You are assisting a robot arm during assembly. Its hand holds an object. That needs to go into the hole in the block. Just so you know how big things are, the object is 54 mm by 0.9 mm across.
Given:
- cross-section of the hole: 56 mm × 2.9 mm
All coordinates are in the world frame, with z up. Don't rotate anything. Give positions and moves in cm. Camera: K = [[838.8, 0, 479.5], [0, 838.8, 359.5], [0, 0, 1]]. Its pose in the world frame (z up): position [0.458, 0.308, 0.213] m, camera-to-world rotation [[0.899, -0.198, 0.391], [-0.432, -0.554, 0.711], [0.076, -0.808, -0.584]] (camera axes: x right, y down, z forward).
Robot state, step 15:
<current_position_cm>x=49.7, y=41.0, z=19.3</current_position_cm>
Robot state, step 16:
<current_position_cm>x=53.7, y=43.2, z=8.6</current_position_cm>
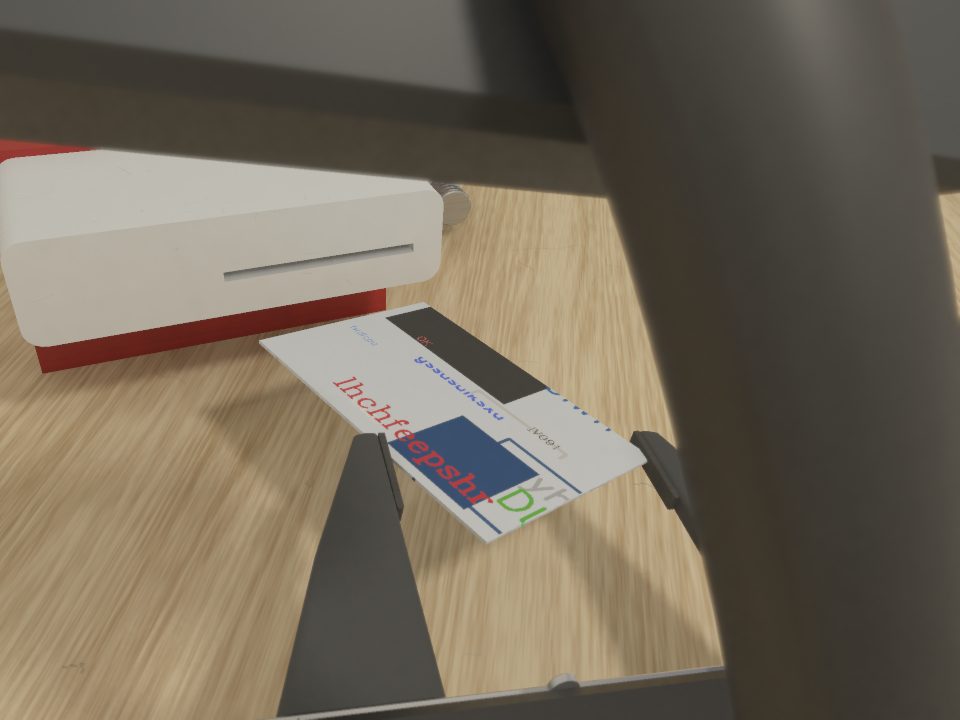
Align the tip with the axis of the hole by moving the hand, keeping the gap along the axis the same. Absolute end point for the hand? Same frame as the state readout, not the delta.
x=53.7, y=43.2, z=9.3
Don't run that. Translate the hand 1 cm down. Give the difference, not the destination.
x=0.0, y=0.0, z=-1.0
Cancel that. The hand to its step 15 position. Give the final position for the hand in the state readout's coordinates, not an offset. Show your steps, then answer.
Now at x=53.7, y=43.2, z=8.6
Move by x=-4.0, y=-2.2, z=10.7
x: 53.7 - 4.0 = 49.7
y: 43.2 - 2.2 = 41.0
z: 8.6 + 10.7 = 19.3
Final answer: x=49.7, y=41.0, z=19.3
